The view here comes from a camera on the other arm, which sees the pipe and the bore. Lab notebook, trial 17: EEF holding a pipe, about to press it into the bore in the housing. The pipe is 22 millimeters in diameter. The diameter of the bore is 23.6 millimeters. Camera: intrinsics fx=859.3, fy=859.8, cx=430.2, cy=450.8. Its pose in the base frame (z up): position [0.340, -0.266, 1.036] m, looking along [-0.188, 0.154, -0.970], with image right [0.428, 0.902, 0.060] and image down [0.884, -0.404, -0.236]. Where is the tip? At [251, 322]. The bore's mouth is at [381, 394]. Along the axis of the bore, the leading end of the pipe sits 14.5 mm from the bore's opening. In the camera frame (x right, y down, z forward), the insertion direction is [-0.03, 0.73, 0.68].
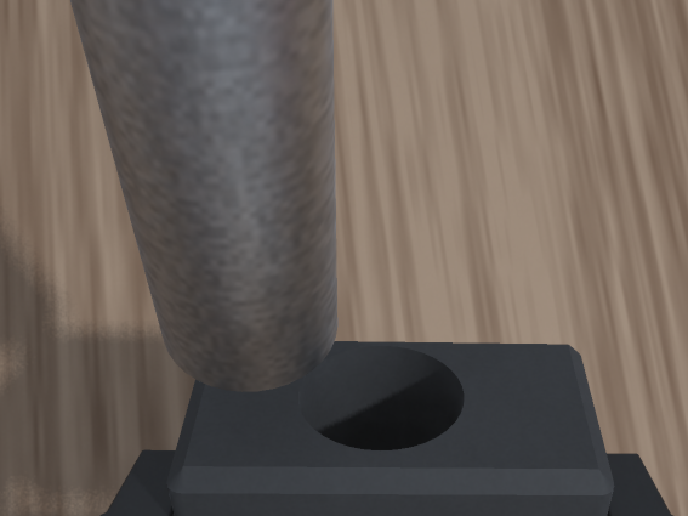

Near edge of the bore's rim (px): [389, 450]
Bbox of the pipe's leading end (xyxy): [162, 261, 337, 391]
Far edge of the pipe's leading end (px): [250, 261]
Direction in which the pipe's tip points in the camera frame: [-0.08, 0.55, 0.83]
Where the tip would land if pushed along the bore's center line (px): [262, 410]
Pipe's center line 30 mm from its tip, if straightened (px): [220, 81]
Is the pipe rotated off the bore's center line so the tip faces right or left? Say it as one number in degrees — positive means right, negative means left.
-1
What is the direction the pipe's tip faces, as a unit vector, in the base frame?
[0.29, -0.16, -0.94]
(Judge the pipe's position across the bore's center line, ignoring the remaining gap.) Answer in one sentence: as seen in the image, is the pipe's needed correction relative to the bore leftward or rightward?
Its needed correction is rightward.
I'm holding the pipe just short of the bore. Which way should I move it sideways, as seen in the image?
Right.
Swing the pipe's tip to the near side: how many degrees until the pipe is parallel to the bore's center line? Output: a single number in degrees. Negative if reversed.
14
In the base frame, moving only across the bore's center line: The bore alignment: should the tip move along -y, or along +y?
+y
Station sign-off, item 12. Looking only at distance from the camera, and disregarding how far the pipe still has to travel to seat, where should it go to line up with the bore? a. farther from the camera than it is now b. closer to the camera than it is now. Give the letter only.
a
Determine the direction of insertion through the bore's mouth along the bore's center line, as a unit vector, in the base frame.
[0.51, -0.22, -0.83]
